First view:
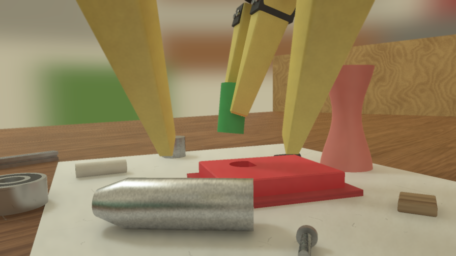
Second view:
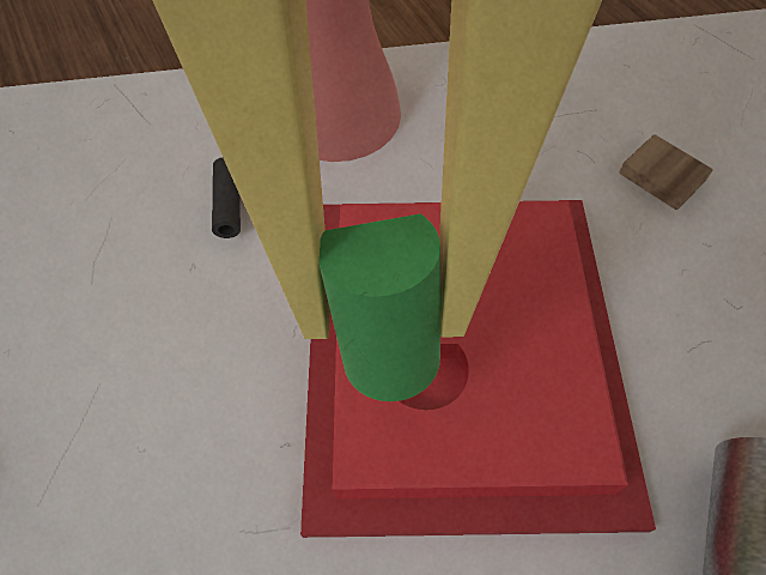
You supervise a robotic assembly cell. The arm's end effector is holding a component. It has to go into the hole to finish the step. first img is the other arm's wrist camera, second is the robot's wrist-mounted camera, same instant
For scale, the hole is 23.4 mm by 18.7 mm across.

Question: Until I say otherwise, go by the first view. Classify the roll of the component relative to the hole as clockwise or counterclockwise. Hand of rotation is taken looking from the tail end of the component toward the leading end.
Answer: Counterclockwise

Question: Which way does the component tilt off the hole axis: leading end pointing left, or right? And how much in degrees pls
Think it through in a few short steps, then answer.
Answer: Leading end at (231, 132)
30 mm back along its center line: (234, 95)
If it were straight, that would be at (230, 94)
The difference has a component of 3.5 px right
At about 1.28 px/mm, that's 3.5 / 1.28 = 2.7 mm
Its tail end leans asin(2.7 / 30) = 5° that way, so its leading end points left
Final answer: Left, 5°

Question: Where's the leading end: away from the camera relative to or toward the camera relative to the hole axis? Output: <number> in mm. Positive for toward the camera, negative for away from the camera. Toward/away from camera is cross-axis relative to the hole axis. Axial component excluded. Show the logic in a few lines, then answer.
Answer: The first view: leading end at (231, 132), hole at (244, 163)
The second view: leading end at (391, 357), hole at (424, 367)
Let g be the gap along the axis, d the offset away from the first view's camera, and s the offset to the right in the first view
s ≈ -10.0 mm
In the first view it looks 24.4 mm out along the axis: 0.98 g + 0.2 d = 24.4
In the second view it looks -7.8 mm across the axis (right is positive): -0.99 d + 0.16 s = -7.8
Solving: g = 23.6 mm, d = 6.3 mm
Final answer: -6.3

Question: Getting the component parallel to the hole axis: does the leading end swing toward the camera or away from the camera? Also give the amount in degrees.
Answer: Away, 6°
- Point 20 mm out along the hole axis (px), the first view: (244, 138)
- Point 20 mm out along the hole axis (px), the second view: (428, 334)
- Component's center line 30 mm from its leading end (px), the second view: (381, 275)
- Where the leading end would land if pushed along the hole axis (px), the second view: (391, 395)
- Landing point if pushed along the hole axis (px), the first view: (231, 162)

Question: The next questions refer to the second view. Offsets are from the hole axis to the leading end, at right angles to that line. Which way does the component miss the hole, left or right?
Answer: left

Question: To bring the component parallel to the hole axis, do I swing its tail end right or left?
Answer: Right

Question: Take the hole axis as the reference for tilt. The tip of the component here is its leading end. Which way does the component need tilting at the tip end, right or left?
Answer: Left
